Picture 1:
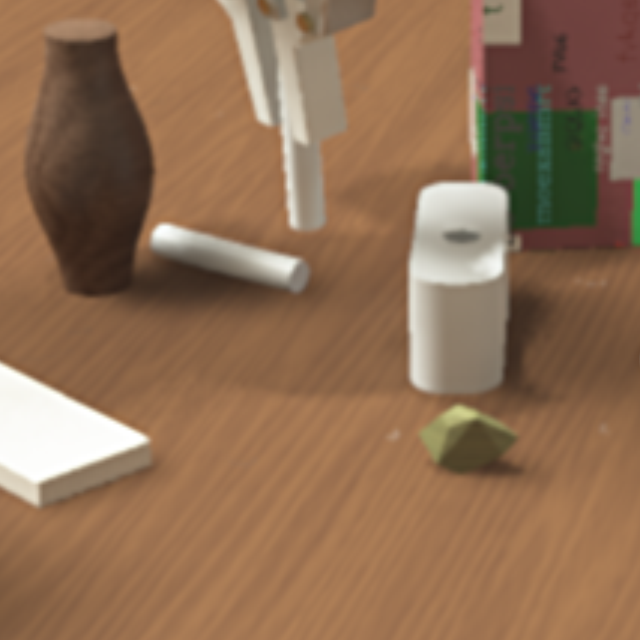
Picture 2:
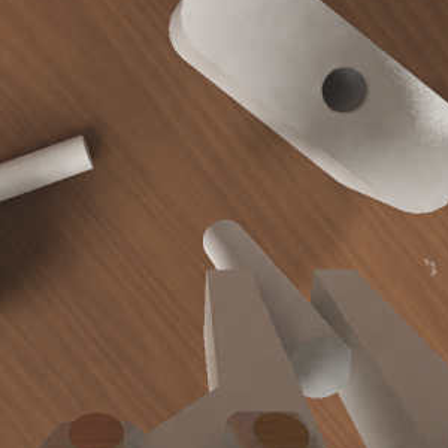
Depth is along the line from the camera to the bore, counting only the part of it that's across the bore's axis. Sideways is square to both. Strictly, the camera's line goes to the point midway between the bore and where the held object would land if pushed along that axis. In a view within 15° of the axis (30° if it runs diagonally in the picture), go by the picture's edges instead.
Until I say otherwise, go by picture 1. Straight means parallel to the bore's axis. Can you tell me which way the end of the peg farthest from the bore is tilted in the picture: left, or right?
Left
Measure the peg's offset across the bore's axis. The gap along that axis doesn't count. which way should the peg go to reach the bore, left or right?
right
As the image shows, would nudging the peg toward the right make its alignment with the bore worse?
No
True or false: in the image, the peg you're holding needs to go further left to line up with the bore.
False
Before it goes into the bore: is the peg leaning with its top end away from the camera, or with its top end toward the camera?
toward
